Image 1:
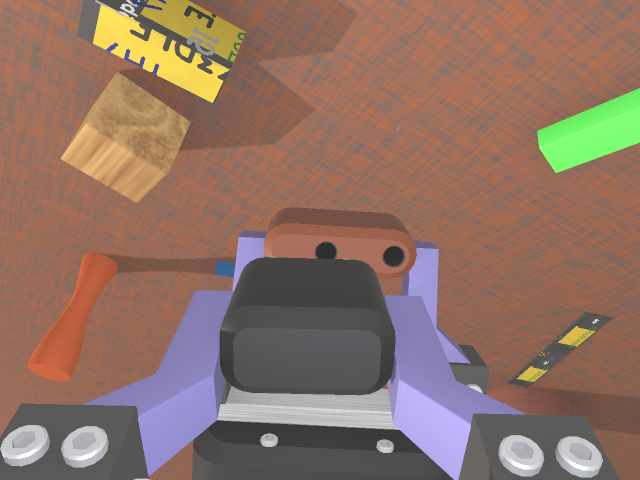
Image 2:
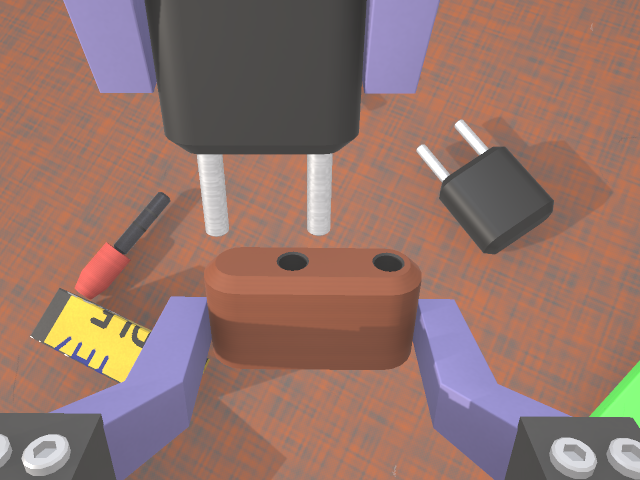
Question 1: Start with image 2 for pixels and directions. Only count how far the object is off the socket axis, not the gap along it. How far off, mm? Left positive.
14.0 mm
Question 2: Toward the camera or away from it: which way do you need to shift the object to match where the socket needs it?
Away
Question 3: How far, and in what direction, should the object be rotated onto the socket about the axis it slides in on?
2 degrees clockwise
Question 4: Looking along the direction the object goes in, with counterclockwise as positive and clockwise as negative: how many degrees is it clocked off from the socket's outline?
2°
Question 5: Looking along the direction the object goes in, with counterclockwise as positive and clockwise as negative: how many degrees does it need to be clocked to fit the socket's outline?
-2°
